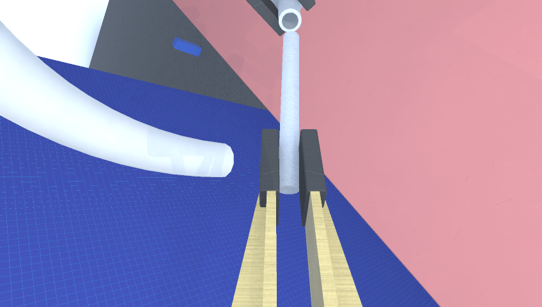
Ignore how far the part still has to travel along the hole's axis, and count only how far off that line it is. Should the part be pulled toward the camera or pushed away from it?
pulled
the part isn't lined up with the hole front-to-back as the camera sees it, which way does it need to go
forward, toward the camera
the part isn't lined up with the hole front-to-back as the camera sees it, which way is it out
back, away from the camera
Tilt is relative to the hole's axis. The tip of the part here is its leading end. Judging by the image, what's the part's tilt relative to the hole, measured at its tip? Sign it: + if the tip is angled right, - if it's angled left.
5°
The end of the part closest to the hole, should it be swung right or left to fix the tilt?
It should be swung left.
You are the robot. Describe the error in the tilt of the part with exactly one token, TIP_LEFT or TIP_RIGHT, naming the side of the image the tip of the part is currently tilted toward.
TIP_RIGHT
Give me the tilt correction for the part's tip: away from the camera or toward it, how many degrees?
Away from the camera, 17°
